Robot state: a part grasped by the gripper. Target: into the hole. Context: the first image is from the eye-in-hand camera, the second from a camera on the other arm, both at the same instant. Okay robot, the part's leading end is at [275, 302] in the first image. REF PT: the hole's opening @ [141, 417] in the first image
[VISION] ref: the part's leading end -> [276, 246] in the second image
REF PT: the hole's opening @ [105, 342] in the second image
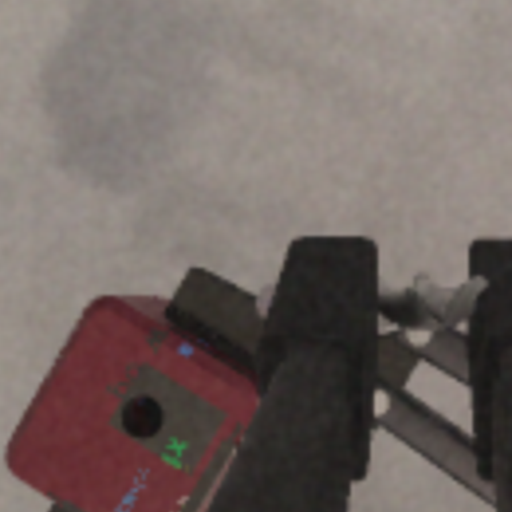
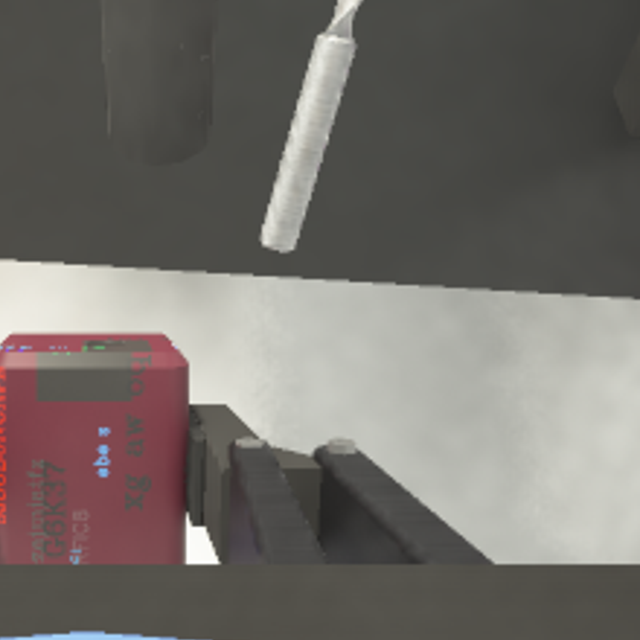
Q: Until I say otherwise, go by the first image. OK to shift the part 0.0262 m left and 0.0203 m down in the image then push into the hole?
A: No. Tilt the part's back end 20 degrees left, pivoting on its leading end. Then make that move, and slide it straight in.
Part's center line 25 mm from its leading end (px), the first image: [317, 302]
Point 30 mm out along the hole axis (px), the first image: [101, 433]
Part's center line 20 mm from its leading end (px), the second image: [308, 136]
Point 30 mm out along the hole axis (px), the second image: [105, 189]
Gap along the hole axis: 0.0192 m
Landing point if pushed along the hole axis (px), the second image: [272, 350]
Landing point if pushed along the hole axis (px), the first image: [287, 302]
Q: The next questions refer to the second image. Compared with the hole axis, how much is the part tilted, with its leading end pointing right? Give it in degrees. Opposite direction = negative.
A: -12
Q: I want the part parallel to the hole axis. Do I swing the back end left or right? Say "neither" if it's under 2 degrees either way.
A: Left
